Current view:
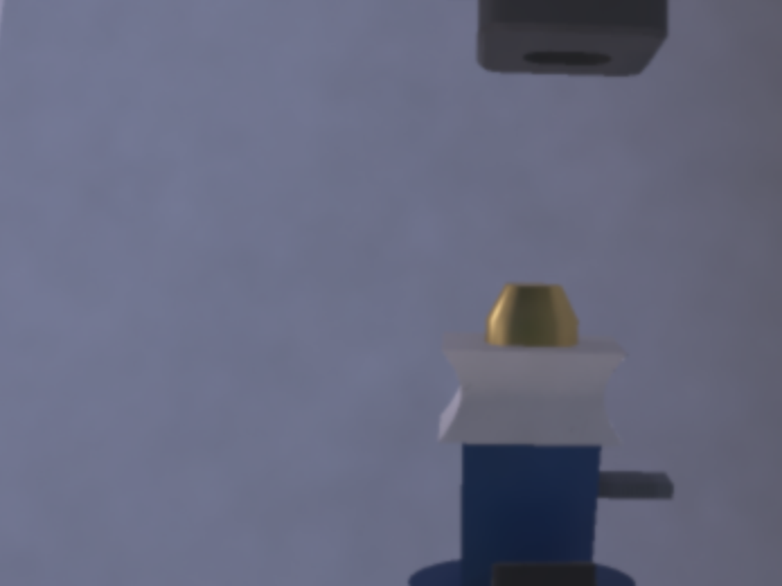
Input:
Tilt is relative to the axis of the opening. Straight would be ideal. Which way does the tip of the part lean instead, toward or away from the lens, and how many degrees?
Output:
Toward the lens, 9°
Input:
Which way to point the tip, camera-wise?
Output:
Away from the camera.
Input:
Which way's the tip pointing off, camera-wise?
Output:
Toward the camera.
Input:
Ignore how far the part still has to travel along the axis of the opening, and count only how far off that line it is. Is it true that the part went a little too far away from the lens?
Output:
No
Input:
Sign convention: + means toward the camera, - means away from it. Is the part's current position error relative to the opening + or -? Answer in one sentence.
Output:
The error is +.
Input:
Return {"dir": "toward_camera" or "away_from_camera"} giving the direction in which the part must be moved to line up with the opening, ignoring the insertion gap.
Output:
{"dir": "away_from_camera"}
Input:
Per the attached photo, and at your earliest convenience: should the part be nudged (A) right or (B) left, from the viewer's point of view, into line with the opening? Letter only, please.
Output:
A
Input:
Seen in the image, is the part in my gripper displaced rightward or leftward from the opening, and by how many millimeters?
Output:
Leftward, 4 mm
